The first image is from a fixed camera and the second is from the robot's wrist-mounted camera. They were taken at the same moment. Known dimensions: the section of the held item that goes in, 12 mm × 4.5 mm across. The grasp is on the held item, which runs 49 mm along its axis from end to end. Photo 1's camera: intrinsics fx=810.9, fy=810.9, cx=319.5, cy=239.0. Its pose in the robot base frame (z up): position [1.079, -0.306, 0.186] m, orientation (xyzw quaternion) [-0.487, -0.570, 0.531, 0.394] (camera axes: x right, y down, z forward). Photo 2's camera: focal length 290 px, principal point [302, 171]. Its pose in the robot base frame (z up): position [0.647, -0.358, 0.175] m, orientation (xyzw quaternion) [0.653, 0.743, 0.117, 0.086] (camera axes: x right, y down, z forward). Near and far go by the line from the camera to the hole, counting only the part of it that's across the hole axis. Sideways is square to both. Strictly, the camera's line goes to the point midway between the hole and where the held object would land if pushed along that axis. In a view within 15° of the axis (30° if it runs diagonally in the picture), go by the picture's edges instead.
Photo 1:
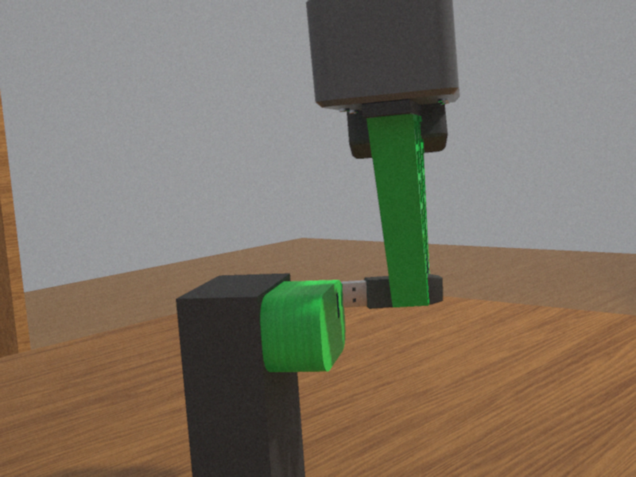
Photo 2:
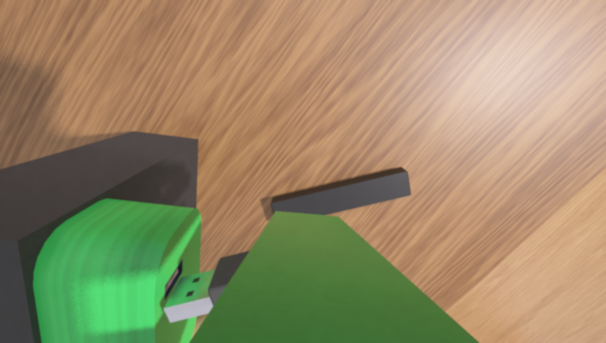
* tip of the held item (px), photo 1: [341, 294]
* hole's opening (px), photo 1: [338, 305]
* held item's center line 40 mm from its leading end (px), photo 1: [422, 289]
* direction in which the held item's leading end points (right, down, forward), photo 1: [-0.99, 0.06, -0.15]
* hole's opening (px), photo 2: [174, 278]
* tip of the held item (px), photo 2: [175, 298]
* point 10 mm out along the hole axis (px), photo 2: [210, 281]
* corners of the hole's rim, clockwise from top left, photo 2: [182, 258], [182, 271], [164, 301], [164, 285]
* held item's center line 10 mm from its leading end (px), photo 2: [212, 289]
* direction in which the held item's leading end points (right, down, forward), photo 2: [-0.97, 0.24, 0.01]
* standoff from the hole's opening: 2.4 mm
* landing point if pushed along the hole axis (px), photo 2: [165, 298]
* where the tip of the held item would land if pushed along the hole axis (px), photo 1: [336, 294]
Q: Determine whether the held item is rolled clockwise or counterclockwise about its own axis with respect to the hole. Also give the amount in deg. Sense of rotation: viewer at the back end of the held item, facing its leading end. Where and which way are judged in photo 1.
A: 0°
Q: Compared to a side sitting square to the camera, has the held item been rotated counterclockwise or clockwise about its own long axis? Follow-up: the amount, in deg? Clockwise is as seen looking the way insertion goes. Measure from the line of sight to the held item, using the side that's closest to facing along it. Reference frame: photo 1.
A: counterclockwise, 11°
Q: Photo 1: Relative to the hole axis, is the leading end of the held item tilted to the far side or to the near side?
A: near side
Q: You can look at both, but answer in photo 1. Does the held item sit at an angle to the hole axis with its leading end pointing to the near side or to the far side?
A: near side
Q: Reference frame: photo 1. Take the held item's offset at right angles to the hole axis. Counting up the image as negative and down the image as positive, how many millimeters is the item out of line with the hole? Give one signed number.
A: -5.0 mm
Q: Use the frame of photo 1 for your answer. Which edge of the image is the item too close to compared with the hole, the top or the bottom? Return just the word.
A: top
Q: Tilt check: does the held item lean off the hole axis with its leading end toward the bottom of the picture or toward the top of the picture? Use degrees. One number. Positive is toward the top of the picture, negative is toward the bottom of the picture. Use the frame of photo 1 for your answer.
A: -2
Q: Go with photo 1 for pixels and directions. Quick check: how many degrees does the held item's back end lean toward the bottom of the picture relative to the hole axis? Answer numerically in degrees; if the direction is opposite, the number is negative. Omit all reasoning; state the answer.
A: -2
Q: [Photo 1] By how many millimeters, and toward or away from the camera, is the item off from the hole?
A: 3.0 mm toward the camera.
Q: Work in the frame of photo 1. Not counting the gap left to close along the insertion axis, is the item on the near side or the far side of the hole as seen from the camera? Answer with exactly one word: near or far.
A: near
